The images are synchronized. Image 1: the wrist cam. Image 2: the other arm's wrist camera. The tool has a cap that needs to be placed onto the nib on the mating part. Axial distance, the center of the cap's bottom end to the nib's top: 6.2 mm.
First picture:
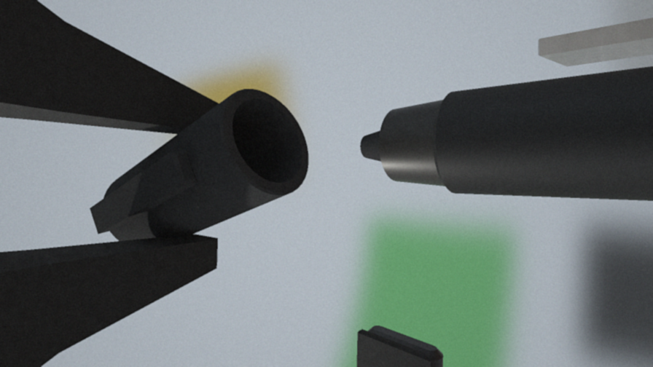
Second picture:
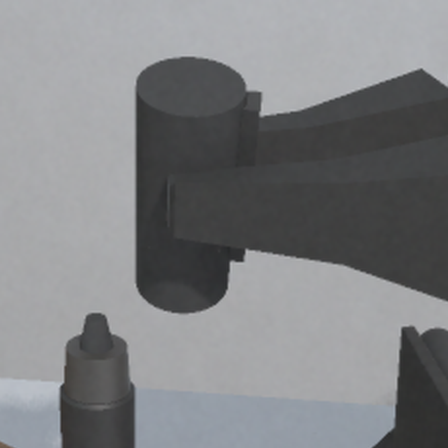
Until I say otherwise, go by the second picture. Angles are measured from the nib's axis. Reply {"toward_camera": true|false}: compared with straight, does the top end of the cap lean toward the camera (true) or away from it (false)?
{"toward_camera": true}

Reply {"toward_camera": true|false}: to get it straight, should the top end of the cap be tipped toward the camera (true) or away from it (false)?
{"toward_camera": false}
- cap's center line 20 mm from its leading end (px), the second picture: [186, 185]
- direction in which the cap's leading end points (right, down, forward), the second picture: [-0.04, 0.67, 0.74]
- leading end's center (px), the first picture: [270, 140]
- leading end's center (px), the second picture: [181, 282]

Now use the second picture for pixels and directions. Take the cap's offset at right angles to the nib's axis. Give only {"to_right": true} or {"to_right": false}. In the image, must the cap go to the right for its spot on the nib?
{"to_right": false}

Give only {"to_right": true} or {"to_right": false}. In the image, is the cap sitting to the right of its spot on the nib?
{"to_right": true}
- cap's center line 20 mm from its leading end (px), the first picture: [192, 183]
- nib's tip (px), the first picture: [366, 146]
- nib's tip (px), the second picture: [96, 317]
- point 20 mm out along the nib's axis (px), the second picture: [93, 204]
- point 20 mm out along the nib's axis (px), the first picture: [277, 150]
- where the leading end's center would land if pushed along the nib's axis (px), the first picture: [303, 137]
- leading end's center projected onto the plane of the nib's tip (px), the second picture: [181, 316]

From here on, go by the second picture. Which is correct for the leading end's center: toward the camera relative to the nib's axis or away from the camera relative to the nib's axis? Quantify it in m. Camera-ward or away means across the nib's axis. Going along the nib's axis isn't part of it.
0.0006 m away
